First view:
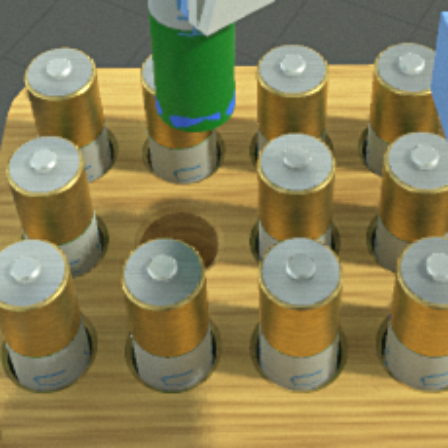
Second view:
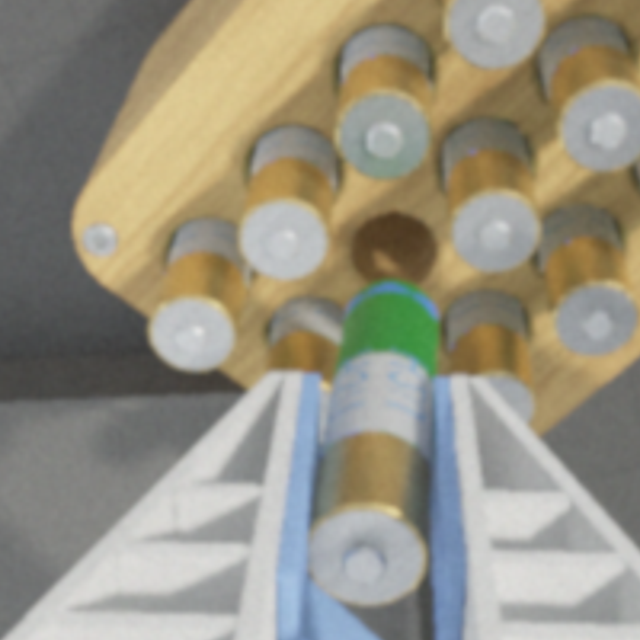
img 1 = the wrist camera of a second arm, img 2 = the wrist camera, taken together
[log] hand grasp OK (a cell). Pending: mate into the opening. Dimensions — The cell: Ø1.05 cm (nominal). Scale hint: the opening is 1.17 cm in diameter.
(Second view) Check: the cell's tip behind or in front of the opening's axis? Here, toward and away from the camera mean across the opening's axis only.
In front
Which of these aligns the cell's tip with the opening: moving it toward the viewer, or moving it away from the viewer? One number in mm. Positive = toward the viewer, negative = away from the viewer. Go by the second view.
-5.3
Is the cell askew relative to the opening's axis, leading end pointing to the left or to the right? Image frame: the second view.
Right
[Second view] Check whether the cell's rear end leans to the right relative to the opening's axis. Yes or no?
No
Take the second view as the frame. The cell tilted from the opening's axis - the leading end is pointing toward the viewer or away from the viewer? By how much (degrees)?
4° away
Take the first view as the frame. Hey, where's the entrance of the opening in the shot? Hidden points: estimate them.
(178, 242)
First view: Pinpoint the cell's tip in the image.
(195, 106)
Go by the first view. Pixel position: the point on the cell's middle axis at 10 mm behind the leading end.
(193, 49)
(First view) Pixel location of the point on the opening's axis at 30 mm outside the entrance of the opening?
(163, 108)
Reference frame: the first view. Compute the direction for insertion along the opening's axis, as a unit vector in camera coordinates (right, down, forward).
[0.04, 0.70, 0.71]
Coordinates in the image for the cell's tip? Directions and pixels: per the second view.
(391, 321)
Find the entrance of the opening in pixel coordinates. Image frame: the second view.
(394, 254)
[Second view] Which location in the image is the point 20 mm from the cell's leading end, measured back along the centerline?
(381, 411)
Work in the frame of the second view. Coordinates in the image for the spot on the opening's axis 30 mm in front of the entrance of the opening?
(393, 380)
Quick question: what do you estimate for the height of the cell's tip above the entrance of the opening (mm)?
26.0
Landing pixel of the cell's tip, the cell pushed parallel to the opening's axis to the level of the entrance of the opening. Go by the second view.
(392, 218)
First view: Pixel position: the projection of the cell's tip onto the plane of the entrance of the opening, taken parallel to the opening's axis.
(205, 220)
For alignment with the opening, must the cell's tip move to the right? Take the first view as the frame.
No
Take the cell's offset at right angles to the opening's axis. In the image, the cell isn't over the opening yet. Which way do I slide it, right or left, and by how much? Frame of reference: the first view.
Left, 4.2 mm
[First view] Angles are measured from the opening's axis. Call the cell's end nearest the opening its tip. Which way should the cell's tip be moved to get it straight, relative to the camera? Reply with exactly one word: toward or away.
away
